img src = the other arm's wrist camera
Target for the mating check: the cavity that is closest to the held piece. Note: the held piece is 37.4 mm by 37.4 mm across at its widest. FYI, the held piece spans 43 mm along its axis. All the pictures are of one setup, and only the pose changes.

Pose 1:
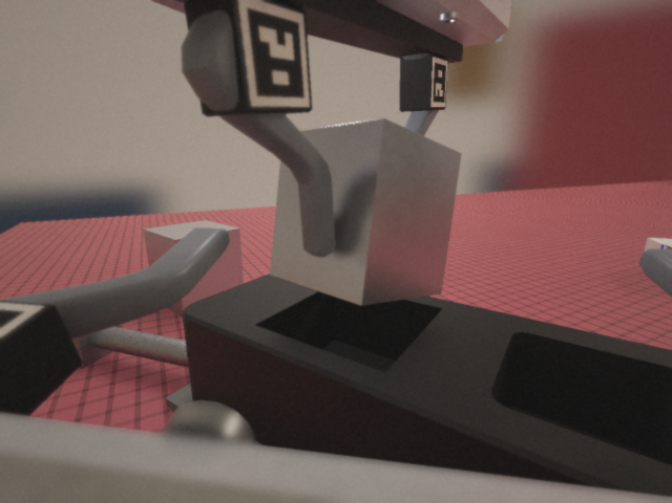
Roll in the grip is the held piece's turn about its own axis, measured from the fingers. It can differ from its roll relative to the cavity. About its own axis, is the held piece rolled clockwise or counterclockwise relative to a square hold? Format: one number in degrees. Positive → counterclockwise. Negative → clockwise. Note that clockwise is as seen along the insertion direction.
-12

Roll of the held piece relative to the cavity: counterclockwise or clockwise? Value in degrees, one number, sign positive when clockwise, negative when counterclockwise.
12

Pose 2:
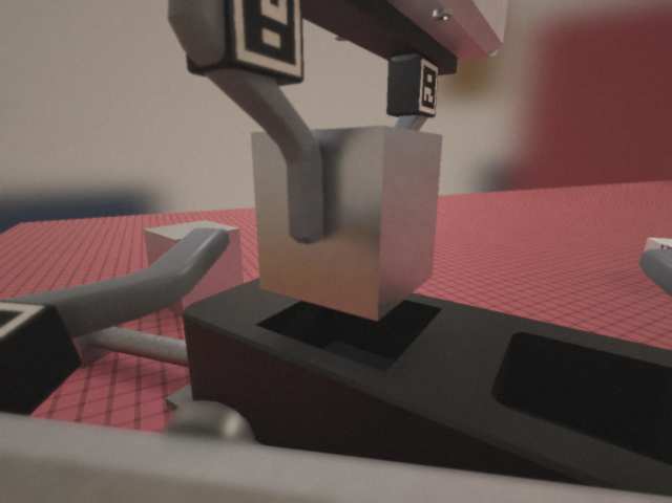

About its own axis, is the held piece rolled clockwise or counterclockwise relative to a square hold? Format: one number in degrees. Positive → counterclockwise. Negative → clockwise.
0

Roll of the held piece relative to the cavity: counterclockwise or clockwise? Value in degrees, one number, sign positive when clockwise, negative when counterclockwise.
0

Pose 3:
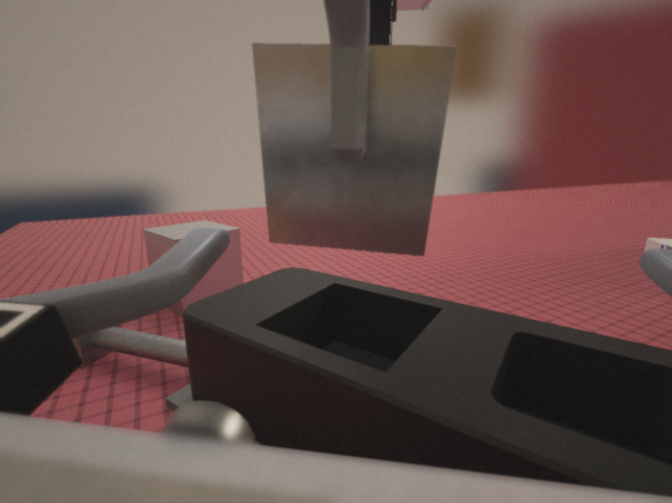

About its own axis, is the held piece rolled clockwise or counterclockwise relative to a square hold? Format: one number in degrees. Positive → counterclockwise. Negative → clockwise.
0

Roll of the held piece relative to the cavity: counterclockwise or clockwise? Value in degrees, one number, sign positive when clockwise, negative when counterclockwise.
-25

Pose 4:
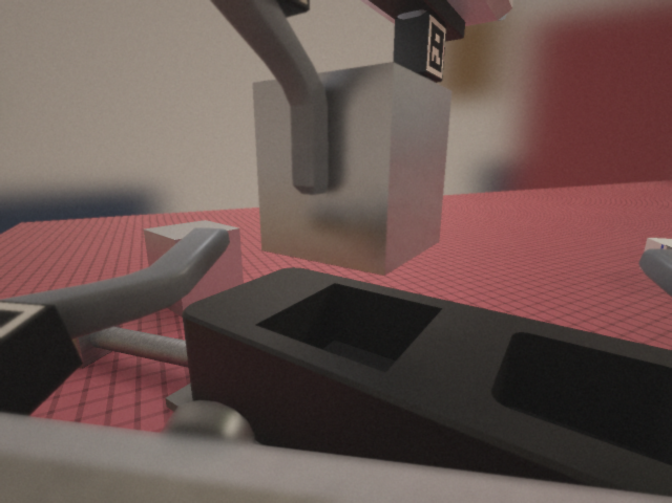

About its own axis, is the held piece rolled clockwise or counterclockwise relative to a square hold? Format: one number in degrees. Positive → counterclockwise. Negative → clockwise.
0

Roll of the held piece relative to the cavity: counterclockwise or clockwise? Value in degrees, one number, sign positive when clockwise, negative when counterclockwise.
0

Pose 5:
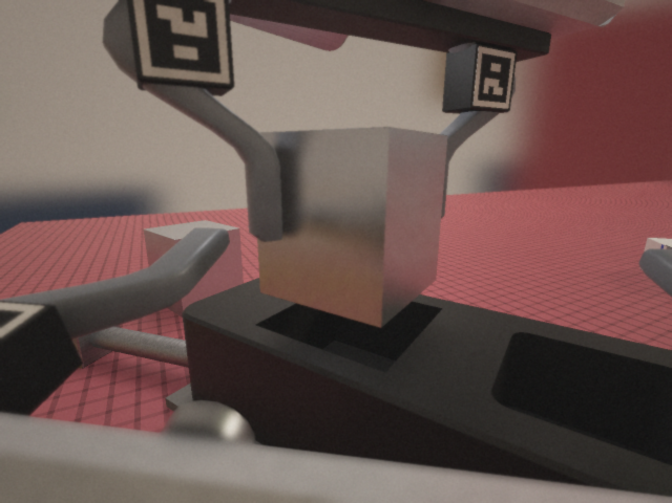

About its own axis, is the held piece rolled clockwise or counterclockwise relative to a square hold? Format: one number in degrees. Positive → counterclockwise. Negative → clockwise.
28

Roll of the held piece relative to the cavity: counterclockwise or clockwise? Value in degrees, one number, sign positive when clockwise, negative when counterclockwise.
0

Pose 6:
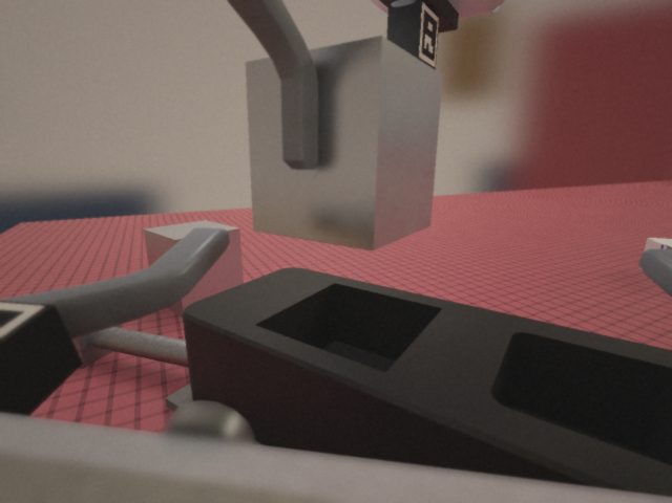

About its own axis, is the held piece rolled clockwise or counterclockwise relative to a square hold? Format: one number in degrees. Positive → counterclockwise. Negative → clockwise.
0

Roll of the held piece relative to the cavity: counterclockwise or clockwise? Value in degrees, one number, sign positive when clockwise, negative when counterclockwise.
0

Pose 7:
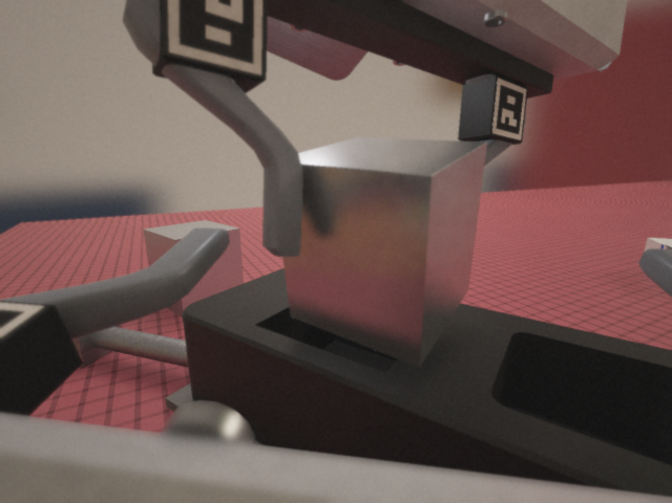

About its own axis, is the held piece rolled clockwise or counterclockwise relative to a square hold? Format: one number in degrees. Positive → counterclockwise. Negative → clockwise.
23

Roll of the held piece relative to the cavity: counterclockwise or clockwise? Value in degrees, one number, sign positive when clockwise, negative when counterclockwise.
1

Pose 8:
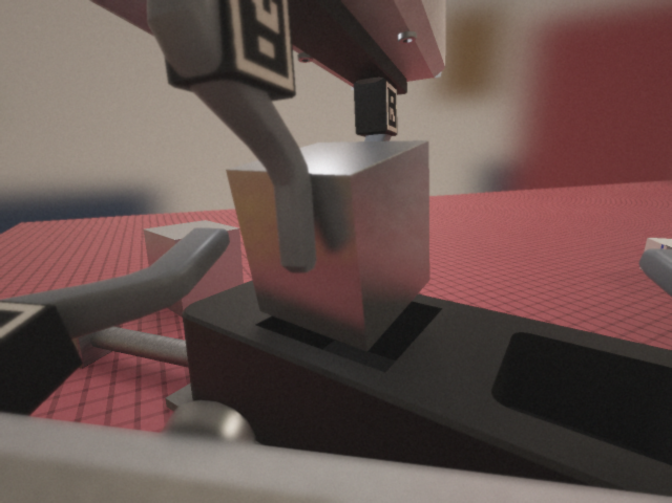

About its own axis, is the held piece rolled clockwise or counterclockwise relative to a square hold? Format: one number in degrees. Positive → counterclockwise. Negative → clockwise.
-15

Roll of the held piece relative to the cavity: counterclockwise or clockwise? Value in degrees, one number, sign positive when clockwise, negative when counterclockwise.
3
